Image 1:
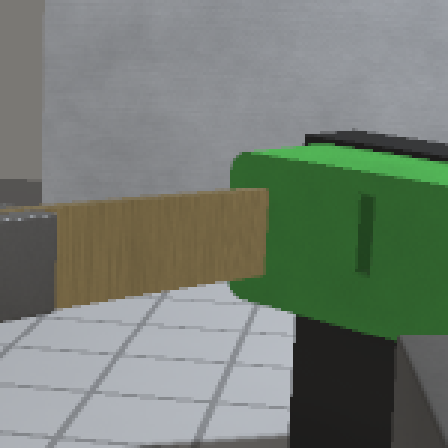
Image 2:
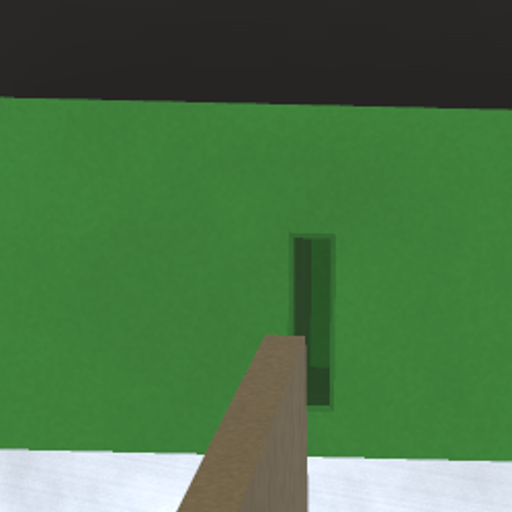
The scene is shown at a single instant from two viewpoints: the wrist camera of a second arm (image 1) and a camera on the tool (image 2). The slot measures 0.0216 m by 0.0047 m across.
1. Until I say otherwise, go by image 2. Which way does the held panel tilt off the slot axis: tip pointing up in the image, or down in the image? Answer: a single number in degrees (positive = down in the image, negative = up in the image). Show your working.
Tip at [287, 433]
30 mm back along its center line: [262, 507]
If it were straight, that would be at [261, 492]
The difference has a component of 15.8 px down in the image
At about 10.83 px/mm, that's 15.8 / 10.83 = 1.5 mm
Its tail end leans asin(1.5 / 30) = 3° that way, so its tip points up in the image
So: -3

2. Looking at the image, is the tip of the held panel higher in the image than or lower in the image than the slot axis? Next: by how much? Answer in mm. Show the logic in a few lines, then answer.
Tip at [287, 433], slot at [311, 323]
Gap along the axis ≈ 43.7 mm
Pushed straight in, it lands at [312, 374]
Its miss has a component of 50.8 px down in the image
Scale that way ≈ 7.72 px/mm
Offset = 50.8 / 7.72 = 6.6 mm
So: 6.6 mm lower
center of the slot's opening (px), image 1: [364, 235]
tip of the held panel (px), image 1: [260, 231]
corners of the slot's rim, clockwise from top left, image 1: [359, 195], [373, 197], [368, 275], [354, 271]
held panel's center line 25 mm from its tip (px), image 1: [189, 239]
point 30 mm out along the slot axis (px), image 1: [295, 249]
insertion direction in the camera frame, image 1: [0.66, -0.20, 0.72]
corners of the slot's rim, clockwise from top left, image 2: [293, 238], [330, 239], [329, 406], [292, 405]
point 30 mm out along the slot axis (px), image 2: [294, 354]
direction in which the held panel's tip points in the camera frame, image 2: [0.01, -0.29, 0.96]
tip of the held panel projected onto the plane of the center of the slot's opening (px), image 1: [364, 211]
